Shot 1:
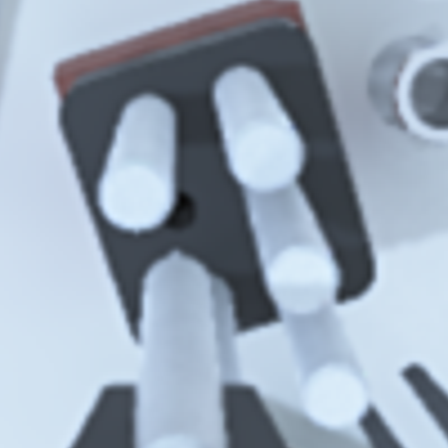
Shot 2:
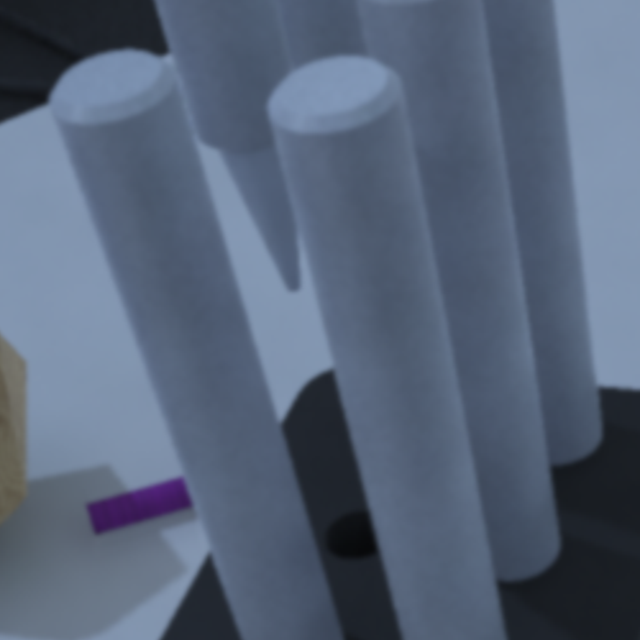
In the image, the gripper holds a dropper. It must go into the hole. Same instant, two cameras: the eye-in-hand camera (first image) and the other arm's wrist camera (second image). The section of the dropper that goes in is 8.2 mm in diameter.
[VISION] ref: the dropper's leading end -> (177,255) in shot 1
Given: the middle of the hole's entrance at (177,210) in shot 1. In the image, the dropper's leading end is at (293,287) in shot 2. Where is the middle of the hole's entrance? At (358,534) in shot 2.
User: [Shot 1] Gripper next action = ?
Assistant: It's lined up and straight, so slide it straight in.
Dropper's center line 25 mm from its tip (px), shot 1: (177,296)
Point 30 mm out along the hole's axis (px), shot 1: (177,246)
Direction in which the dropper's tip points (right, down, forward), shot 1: [0.00, -0.35, 0.94]
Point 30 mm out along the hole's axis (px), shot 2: (307,343)
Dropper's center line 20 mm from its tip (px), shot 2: (250,124)
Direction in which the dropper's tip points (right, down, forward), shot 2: [0.14, 0.67, 0.73]
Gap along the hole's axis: 38 mm
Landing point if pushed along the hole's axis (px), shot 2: (359,533)
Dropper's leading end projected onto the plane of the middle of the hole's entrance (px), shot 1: (177,209)
